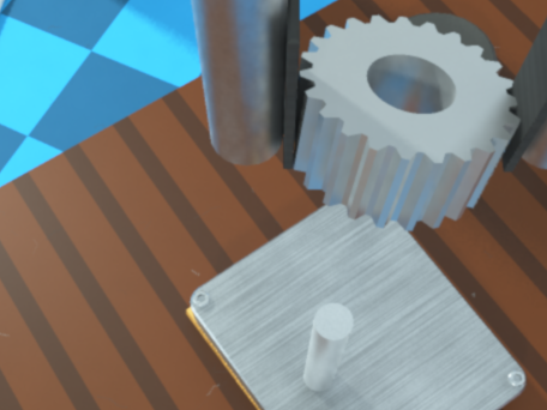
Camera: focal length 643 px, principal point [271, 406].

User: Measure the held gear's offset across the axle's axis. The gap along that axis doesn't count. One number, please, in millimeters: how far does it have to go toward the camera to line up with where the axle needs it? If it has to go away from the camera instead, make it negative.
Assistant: -3.3 mm

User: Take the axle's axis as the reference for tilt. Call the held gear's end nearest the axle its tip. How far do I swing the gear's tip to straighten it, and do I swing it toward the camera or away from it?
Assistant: 17°, away from the camera

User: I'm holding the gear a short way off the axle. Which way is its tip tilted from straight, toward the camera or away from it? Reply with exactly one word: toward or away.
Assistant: toward
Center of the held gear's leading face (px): [387, 154]
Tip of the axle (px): [333, 321]
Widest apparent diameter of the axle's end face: 39 px
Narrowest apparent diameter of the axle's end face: 37 px
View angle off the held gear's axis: 53 degrees
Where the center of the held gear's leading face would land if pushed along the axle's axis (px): [334, 332]
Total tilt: 17 degrees
